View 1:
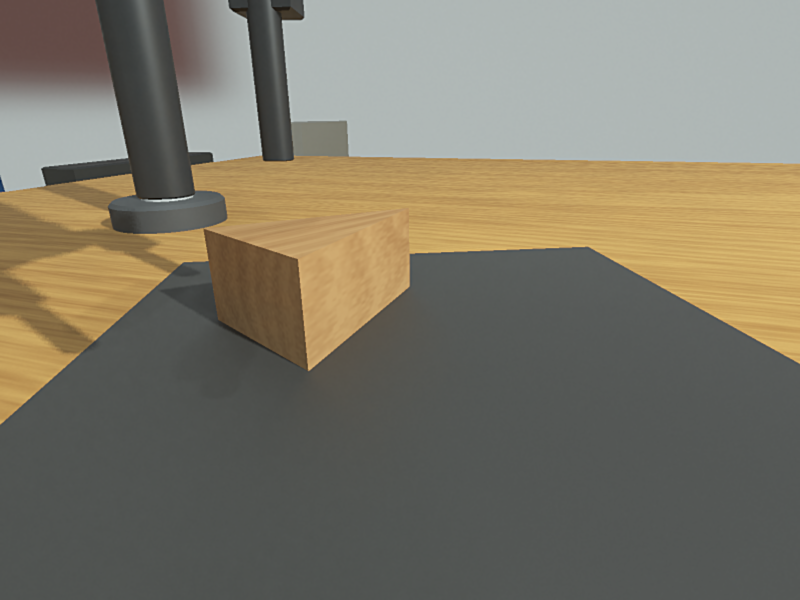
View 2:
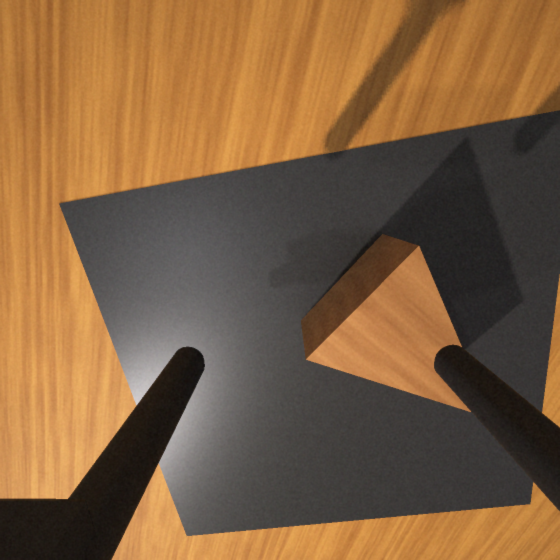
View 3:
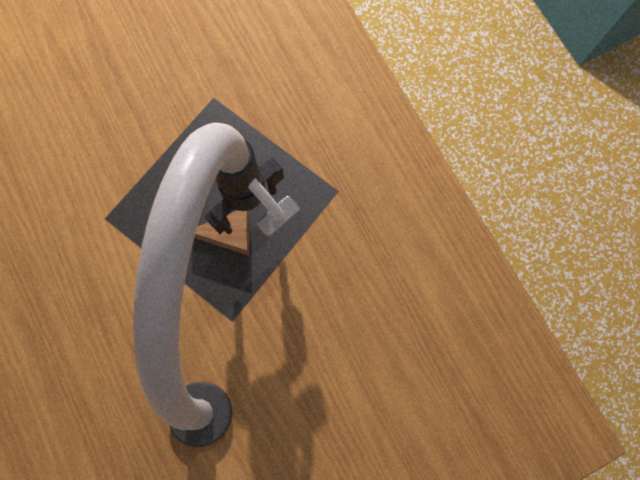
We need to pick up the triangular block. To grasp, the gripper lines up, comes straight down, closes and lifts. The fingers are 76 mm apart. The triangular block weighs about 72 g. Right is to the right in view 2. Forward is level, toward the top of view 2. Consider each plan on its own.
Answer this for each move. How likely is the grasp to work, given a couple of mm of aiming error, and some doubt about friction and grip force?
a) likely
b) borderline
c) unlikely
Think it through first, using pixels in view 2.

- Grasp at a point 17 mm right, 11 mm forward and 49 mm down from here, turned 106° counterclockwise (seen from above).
Open fingertips: [323, 209] and [358, 350]
Their height above the table: 19 mm
Way in: a finger hits the triangular block at [385, 384].
Answer: c

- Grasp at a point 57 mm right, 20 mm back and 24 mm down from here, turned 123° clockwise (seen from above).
Open fingertips: [387, 430] and [506, 302]
Their height above the table: 44 mm
Way in: clear.
Between the pads: nothing. They close 3 mm short of it.
Answer: c

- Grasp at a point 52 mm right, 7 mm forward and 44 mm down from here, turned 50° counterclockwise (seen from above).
Open fingertips: [361, 350] and [478, 233]
Their height above the table: 23 mm
Way in: a finger hits the triangular block at [352, 373].
Answer: c
